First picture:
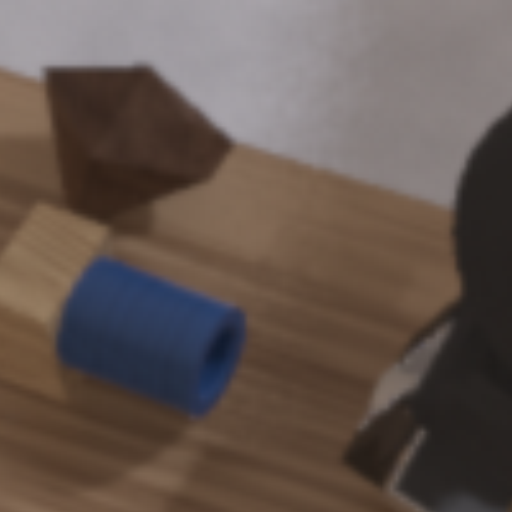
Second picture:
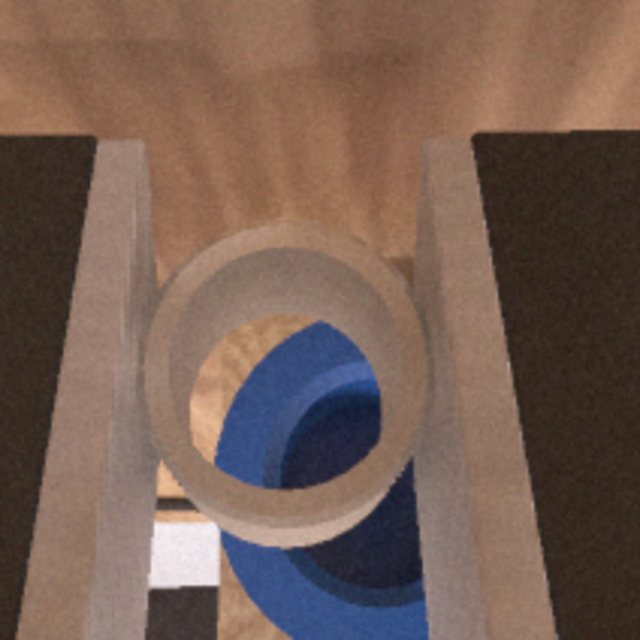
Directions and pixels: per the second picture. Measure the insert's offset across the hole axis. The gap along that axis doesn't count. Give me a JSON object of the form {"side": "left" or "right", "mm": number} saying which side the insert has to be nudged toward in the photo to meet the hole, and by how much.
{"side": "right", "mm": 7.3}
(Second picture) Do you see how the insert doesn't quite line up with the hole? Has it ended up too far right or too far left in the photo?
It's ended up too far left.
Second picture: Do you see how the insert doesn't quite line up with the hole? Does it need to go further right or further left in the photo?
It needs to go further right.
